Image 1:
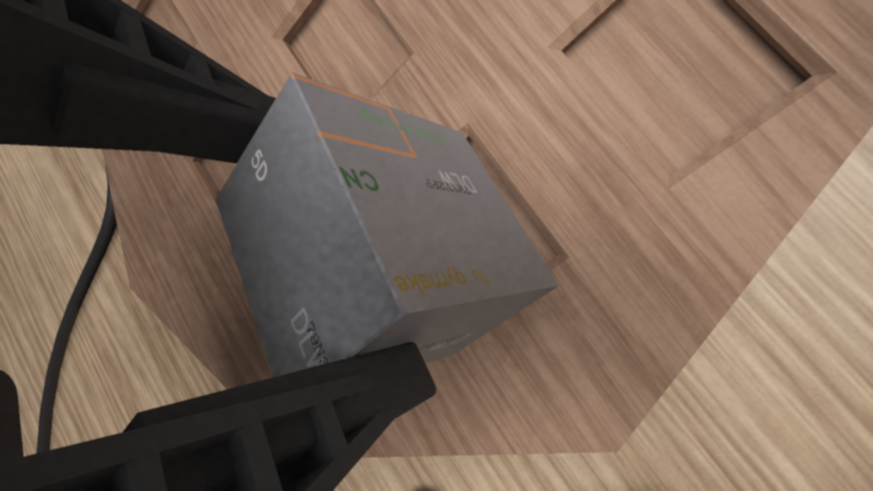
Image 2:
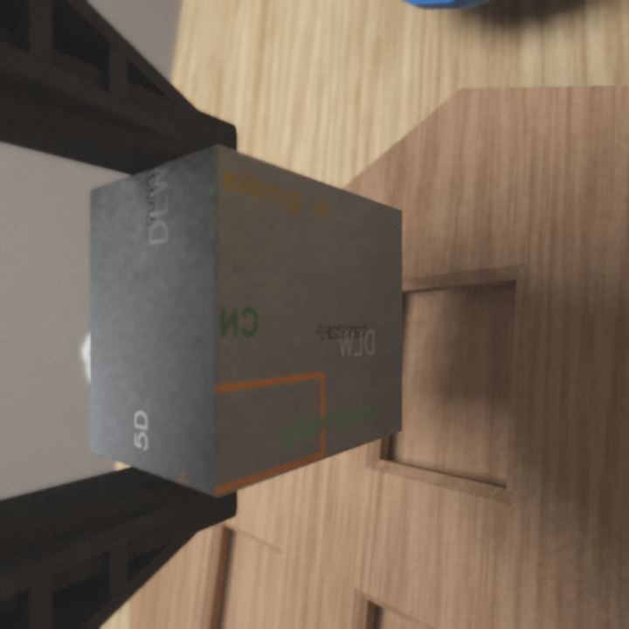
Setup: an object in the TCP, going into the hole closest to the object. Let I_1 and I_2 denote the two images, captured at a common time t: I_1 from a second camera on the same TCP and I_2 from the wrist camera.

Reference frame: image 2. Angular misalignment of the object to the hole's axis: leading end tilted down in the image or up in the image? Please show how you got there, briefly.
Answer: Leading end at [337, 320]
30 mm back along its center line: [189, 320]
If it were straight, that would be at [172, 280]
The difference has a component of 36.7 px down in the image
At about 8.04 px/mm, that's 36.7 / 8.04 = 4.6 mm
Its back end leans asin(4.6 / 30) = 9° that way, so its leading end points up in the image
Final answer: up
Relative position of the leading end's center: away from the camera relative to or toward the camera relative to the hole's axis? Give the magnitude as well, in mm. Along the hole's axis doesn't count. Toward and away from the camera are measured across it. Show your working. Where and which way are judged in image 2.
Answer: Image 2: leading end at [337, 320], hole at [436, 375]
Image 1: leading end at [459, 243], hole at [465, 228]
Let g be the gap along the axis, d the offset away from image 2's camera, and s the offset downward in image 2
s ≈ -5.9 mm
In image 2 it looks 17.4 mm out along the axis: 0.56 g + 0.83 d + 0.05 s = 17.4
In image 1 it looks 1.4 mm out along the axis: 0.37 g - 0.84 d + 0.4 s = 1.4
Solving: g = 23.1 mm, d = 5.7 mm
Final answer: away, 5.7 mm
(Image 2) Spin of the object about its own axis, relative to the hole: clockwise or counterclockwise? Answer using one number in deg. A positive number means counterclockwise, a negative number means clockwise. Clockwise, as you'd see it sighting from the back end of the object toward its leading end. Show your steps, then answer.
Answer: Across its leading end, its midline runs from [337, 419] to [337, 221]
Matched to the hole, that would run from [339, 420] to [335, 222]
So it's rolled about 1° clockwise
Final answer: -1
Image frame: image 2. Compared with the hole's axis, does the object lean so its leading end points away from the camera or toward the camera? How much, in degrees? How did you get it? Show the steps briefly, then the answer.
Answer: If it were straight, the object would be seen about 46° from end-on
It's seen about 36° from end-on
Its back end leans 46 - 36 = 10° toward the camera, so its leading end points away from the camera
Final answer: away, 10°
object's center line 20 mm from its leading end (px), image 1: [382, 243]
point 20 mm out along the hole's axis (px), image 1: [428, 230]
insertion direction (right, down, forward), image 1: [0.43, -0.06, 0.90]
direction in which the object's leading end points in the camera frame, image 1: [0.63, 0.00, 0.78]
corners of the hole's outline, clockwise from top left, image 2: [387, 289], [511, 276], [500, 489], [373, 459]
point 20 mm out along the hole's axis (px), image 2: [367, 363]
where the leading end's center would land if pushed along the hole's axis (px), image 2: [418, 340]
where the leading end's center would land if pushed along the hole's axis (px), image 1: [496, 238]
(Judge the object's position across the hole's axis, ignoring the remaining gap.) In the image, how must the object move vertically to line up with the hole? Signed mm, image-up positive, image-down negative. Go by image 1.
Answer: +3.2 mm
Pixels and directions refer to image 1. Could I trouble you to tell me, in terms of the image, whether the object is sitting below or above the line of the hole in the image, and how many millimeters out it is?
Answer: Below, 3.2 mm
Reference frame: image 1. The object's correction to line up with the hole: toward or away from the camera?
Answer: Away
